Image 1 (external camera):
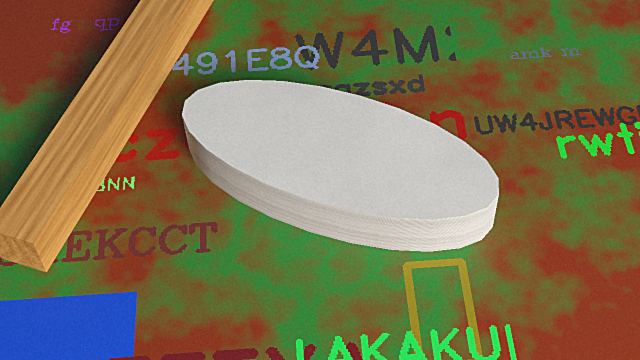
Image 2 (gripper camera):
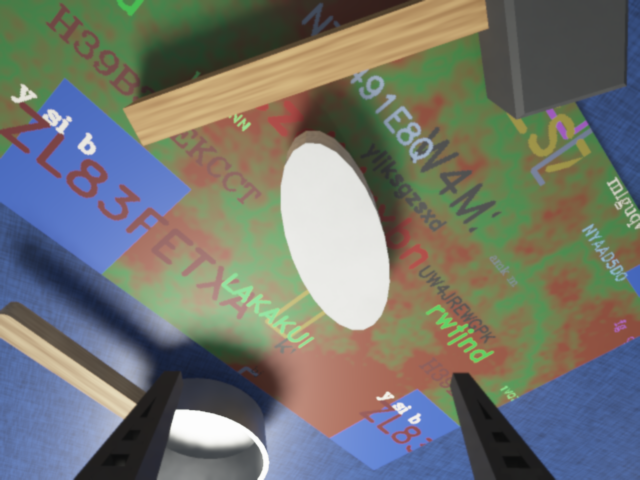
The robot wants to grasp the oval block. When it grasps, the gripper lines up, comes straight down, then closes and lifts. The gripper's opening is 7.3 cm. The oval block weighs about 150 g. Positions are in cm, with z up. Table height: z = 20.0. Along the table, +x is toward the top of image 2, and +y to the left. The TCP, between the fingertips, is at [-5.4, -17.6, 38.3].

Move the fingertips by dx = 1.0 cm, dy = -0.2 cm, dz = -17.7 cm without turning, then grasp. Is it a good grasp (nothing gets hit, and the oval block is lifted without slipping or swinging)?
No

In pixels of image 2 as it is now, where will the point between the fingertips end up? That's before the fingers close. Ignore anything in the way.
[321, 137]
